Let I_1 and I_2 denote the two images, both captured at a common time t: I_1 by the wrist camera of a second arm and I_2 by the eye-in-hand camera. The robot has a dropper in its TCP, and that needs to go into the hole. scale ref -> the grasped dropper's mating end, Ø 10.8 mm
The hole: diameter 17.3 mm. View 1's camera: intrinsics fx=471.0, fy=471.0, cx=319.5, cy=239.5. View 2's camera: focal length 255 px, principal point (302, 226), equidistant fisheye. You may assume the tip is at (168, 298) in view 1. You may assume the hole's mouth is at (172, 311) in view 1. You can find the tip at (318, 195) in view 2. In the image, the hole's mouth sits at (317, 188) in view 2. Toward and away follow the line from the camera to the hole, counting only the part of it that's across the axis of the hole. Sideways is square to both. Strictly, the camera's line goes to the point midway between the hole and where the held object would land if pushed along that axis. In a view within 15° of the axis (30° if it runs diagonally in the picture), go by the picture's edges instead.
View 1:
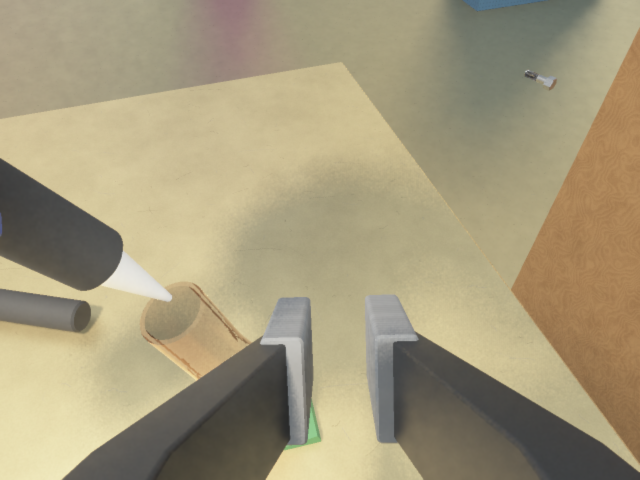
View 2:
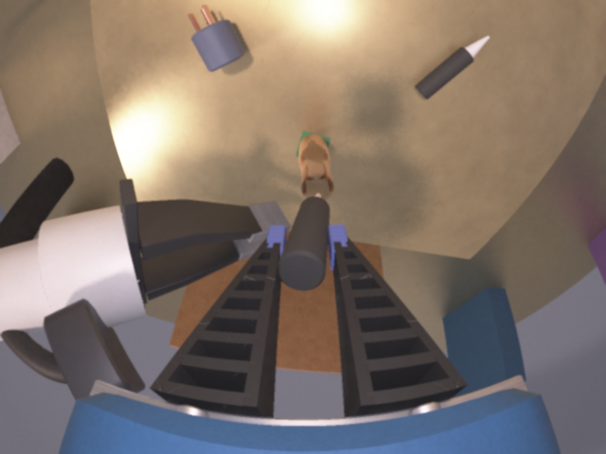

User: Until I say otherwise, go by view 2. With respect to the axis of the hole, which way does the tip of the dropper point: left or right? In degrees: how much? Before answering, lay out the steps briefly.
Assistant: Tip at (318, 195)
50 mm back along its center line: (310, 229)
If it were straight, that would be at (323, 246)
The difference has a component of 11.1 px left
At about 2.32 px/mm, that's 11.1 / 2.32 = 4.8 mm
Its back end leans asin(4.8 / 50) = 6° that way, so its tip points right
So: Right, 6°
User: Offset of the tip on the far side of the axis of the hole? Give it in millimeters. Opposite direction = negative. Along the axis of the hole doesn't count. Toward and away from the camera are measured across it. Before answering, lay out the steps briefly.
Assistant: View 2: tip at (318, 195), hole at (317, 188)
View 1: tip at (168, 298), hole at (172, 311)
Let g be the gap along the axis, d the offset away from view 2's camera, and s the offset to the right in view 2
s ≈ 0.0 mm
In view 2 it looks 4.1 mm out along the axis: 0.43 g + 0.9 d = 4.1
In view 1 it looks 3.3 mm out along the axis: 0.7 g - 0.14 d + 0.7 s = 3.3
Solving: g = 5.1 mm, d = 2.1 mm
So: 2.1
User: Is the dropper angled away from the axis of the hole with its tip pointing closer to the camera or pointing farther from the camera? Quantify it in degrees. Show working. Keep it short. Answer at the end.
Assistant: If it were straight, the dropper would be seen about 27° from end-on
It's seen about 18° from end-on
Its back end leans 27 - 18 = 9° closer to the camera, so its tip points farther from the camera
So: Farther, 9°
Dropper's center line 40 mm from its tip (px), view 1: (47, 233)
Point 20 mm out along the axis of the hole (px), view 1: (131, 273)
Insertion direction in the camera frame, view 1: [0.27, 0.60, 0.75]
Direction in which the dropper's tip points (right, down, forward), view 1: [0.35, 0.43, 0.83]
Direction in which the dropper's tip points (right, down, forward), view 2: [0.12, -0.41, 0.90]
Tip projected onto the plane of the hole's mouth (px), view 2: (317, 191)
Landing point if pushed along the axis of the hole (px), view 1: (178, 307)
